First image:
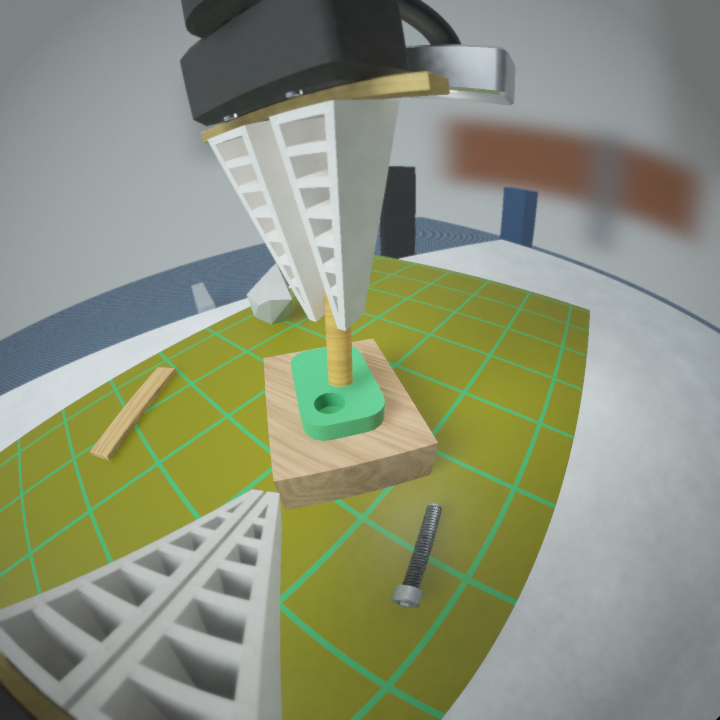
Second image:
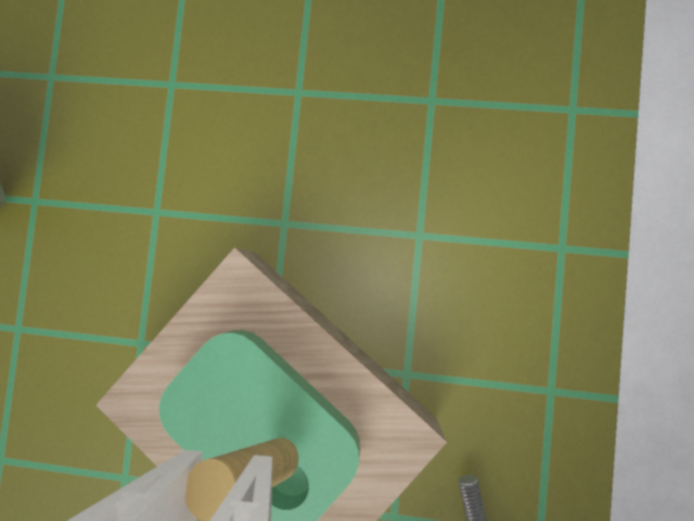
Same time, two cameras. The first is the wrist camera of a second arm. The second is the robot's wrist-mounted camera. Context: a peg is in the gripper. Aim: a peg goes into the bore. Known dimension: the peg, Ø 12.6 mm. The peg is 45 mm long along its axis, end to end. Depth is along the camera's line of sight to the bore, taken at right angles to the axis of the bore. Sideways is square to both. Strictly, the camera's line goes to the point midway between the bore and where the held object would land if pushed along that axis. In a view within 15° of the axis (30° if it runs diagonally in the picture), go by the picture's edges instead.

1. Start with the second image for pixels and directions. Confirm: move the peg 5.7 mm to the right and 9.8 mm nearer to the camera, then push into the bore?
No. That move goes the wrong way. Swing the peg's back end 13° to the right and 9° further from the camera, pivoting on its tip. Shift the peg 5.7 mm to the right and 9.8 mm further from the camera. Then push it straight in.
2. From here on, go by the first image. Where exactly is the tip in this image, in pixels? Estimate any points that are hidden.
[340, 381]
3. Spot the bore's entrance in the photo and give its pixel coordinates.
[329, 402]
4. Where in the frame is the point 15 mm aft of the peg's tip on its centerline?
[339, 354]
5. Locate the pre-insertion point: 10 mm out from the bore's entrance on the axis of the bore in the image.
[327, 387]
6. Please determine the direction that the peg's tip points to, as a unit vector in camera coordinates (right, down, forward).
[0.03, 0.95, 0.31]
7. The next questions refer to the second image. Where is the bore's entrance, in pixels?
[285, 485]
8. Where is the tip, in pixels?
[280, 458]
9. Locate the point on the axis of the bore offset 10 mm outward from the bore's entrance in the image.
[278, 501]
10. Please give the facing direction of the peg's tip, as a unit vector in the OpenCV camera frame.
[0.21, 0.28, 0.94]
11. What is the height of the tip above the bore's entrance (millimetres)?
5.7
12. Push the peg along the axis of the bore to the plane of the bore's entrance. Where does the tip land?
[284, 451]
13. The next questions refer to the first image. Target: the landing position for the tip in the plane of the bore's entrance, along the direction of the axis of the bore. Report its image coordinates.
[341, 390]
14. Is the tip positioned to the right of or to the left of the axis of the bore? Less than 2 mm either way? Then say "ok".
Right
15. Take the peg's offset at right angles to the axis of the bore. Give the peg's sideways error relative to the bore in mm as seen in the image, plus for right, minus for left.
+6.8 mm
